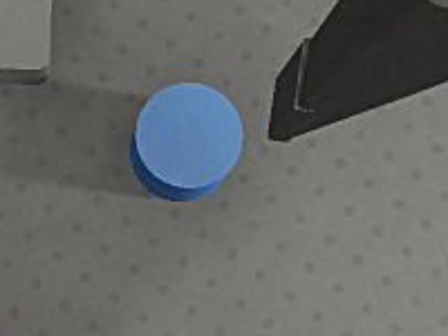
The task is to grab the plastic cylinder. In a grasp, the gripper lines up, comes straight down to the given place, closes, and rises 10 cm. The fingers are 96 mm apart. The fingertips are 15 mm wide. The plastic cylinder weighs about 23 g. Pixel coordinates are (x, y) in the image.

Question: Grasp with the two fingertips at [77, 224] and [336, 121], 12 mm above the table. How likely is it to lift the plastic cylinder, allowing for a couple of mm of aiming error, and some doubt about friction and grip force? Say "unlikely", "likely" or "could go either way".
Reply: likely
